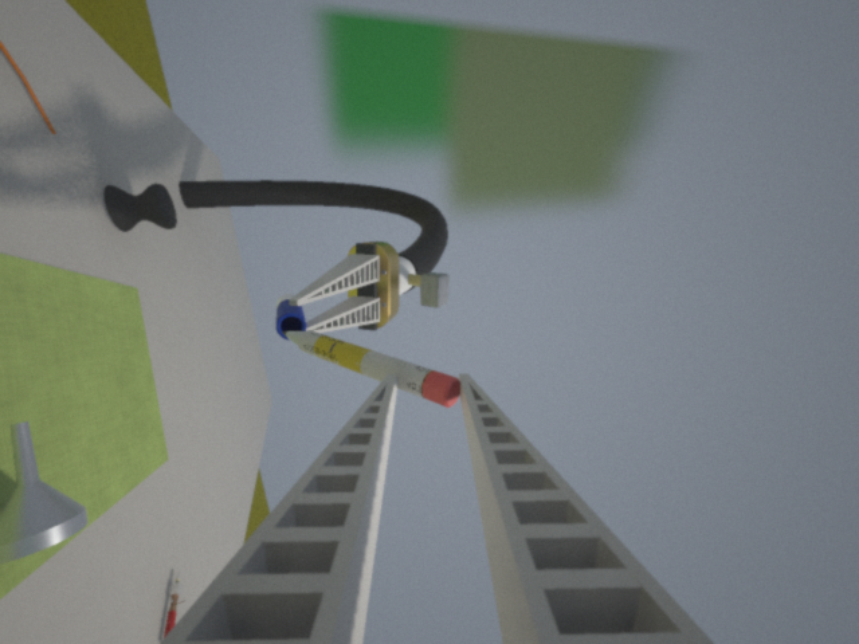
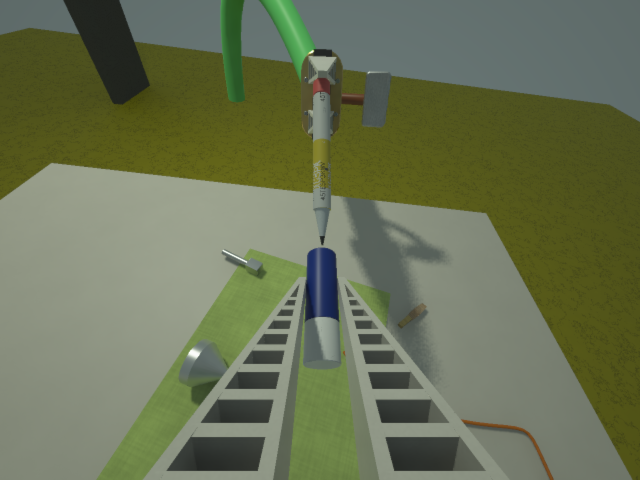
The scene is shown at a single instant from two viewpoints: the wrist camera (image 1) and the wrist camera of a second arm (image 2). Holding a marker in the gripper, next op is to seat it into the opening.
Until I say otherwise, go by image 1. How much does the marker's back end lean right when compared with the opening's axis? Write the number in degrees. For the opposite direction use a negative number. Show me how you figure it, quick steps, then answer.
Leading end at x=282, y=332
50 mm back along its center line: x=337, y=351
If it were straight, that would be at x=283, y=362
The difference has a component of 55.6 px right
At about 2.15 px/mm, that's 55.6 / 2.15 = 25.9 mm
Its back end leans asin(25.9 / 50) = 31° that way, so its leading end points left
Answer: +31

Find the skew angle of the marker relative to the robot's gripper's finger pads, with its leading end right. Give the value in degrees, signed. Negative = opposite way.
-53

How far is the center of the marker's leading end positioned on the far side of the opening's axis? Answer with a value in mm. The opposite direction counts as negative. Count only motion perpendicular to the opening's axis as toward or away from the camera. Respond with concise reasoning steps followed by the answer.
Image 1: leading end at x=282, y=332, opening at x=291, y=326
Image 2: leading end at x=322, y=245, opening at x=321, y=255
Let g be the gap along the axis, d the offset away from image 1's camera, and s the offset to the right in image 1
s ≈ -5.1 mm
In image 1 it looks 2.7 mm out along the axis: 0.27 g + 0.96 d + 0.04 s = 2.7
In image 2 it looks 7.1 mm out along the axis: 0.82 g - 0.01 d + 0.58 s = 7.1
Solving: g = 12.3 mm, d = -0.4 mm
Answer: -0.4

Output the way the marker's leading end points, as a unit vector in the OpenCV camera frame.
[-0.81, -0.18, 0.56]

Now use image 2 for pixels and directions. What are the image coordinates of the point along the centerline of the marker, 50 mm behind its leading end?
x=322, y=174

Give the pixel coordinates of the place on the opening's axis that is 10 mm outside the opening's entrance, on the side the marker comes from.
x=321, y=243

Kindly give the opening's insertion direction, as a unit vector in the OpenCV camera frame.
[0.00, 0.78, -0.62]

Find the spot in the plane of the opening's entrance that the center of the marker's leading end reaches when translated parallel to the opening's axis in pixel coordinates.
x=322, y=260

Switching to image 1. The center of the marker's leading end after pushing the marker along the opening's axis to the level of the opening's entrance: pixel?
x=282, y=326
